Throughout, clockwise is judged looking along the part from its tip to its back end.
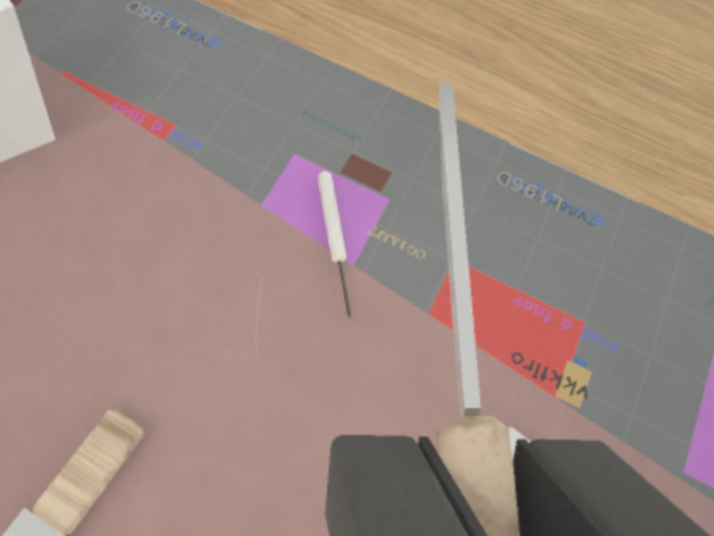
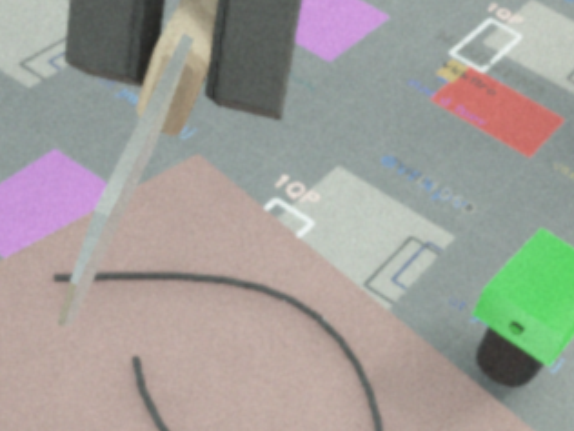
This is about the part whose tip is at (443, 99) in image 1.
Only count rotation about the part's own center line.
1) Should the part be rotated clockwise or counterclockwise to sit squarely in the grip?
Counterclockwise

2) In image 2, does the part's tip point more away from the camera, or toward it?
Toward
